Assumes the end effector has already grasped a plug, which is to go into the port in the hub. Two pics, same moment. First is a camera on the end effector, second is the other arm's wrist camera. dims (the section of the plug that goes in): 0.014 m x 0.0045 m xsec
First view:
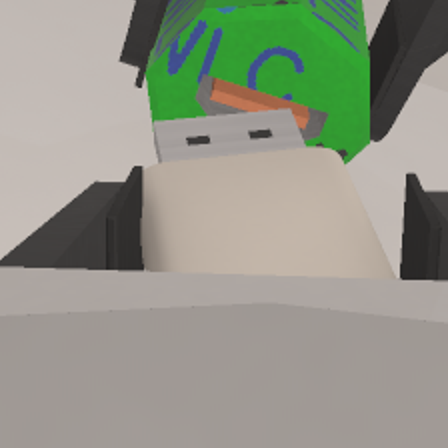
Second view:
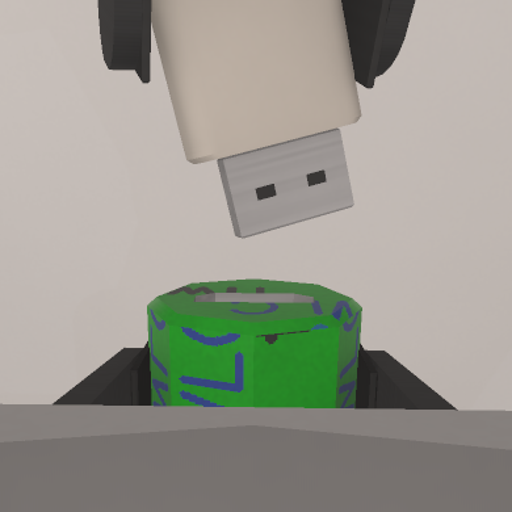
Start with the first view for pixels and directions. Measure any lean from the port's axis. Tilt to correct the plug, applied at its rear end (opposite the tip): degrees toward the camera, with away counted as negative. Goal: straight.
3°

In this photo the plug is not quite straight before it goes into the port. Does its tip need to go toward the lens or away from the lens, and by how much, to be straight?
Away from the lens, 3°

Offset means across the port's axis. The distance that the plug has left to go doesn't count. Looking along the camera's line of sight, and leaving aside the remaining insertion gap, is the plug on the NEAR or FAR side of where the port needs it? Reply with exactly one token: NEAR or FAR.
NEAR

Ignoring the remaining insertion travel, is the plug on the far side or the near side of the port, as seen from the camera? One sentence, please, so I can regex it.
It is on the near side.

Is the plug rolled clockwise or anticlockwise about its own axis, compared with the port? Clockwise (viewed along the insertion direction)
anticlockwise

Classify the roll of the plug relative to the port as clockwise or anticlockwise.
anticlockwise

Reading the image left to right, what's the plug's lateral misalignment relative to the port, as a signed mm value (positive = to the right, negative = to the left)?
-3.8 mm

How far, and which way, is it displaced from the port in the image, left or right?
3.8 mm left
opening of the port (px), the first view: (259, 113)
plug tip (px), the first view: (222, 131)
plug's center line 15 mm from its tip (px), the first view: (250, 224)
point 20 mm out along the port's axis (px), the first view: (253, 217)
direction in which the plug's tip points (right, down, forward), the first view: [-0.18, -0.61, 0.77]
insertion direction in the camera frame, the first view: [0.05, -0.56, 0.83]
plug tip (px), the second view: (292, 221)
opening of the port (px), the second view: (254, 297)
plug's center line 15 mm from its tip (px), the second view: (263, 87)
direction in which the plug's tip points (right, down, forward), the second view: [0.24, 0.93, 0.29]
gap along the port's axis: 9.5 mm
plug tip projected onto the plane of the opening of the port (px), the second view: (290, 301)
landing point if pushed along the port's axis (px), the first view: (227, 87)

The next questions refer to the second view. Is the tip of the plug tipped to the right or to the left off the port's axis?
right

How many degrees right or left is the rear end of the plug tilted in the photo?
14° left.

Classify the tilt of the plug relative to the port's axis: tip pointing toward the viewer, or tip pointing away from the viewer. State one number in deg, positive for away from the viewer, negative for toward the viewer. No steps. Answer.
1
